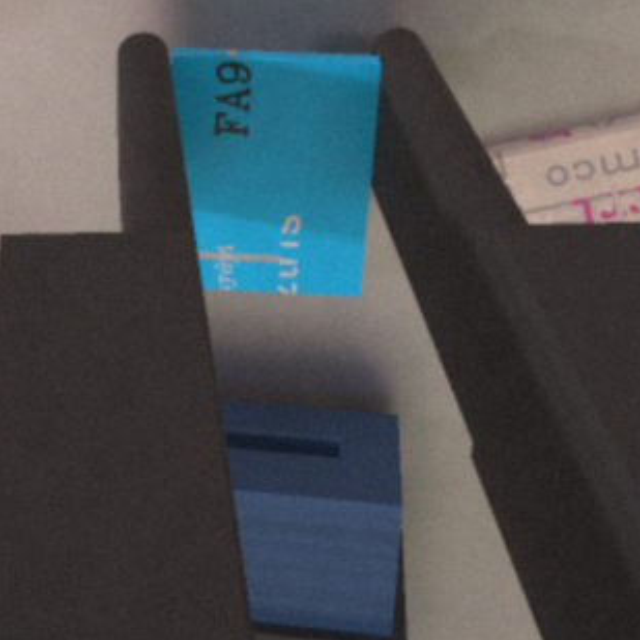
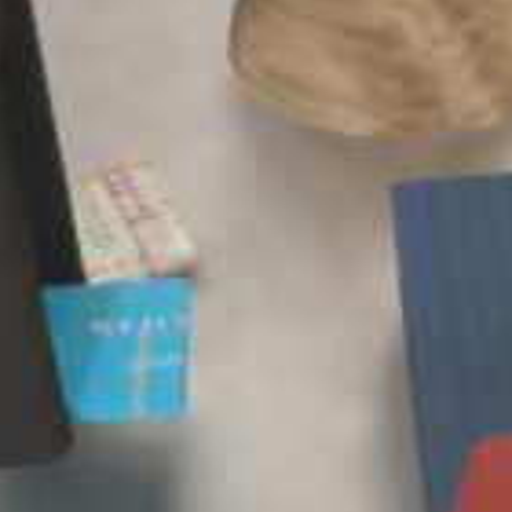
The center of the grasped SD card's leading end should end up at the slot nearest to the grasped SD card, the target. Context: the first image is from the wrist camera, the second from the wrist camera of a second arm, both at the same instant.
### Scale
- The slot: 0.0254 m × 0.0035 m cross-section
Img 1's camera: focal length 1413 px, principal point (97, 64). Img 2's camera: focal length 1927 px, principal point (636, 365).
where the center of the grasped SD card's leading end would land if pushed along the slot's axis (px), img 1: (257, 456)
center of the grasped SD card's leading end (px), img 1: (263, 288)

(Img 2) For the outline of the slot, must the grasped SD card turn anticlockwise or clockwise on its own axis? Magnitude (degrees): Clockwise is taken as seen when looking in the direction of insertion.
clockwise, 4 degrees

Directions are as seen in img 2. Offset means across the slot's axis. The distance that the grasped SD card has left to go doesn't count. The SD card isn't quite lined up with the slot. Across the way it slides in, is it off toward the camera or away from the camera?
toward

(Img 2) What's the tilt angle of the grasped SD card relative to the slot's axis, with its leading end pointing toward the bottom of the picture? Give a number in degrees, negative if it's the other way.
1

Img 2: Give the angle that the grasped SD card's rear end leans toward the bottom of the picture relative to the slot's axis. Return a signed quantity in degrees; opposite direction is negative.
-1
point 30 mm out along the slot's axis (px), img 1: (250, 245)
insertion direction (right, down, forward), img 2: [0.99, -0.10, 0.13]

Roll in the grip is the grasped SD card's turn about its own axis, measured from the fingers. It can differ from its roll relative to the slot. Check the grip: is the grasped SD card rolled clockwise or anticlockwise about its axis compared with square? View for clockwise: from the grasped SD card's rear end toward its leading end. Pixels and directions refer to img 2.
clockwise
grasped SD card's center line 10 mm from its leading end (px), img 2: (101, 349)
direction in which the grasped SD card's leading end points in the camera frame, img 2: [0.99, -0.08, 0.13]
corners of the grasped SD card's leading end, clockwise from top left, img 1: (167, 278), (359, 288), (360, 298), (166, 287)
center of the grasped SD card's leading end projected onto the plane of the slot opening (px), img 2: (405, 320)
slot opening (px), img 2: (408, 352)
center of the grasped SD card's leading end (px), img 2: (186, 342)

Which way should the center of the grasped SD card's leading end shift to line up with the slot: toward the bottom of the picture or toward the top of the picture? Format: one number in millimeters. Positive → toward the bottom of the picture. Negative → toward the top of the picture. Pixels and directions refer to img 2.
3.9

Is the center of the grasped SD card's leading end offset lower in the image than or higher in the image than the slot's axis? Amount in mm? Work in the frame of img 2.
higher, 3.9 mm

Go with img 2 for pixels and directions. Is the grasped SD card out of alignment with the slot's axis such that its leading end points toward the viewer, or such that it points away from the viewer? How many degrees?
0 degrees

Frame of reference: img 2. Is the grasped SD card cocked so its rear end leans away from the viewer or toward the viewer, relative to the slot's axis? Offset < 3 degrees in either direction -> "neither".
neither
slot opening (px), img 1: (244, 438)
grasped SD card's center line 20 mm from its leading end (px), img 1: (270, 146)
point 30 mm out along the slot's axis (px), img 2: (158, 378)
